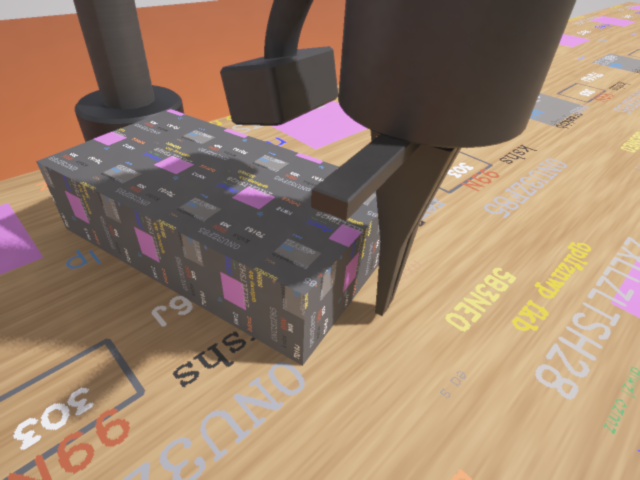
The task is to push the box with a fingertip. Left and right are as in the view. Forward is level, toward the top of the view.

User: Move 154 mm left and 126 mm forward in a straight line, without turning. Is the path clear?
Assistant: No
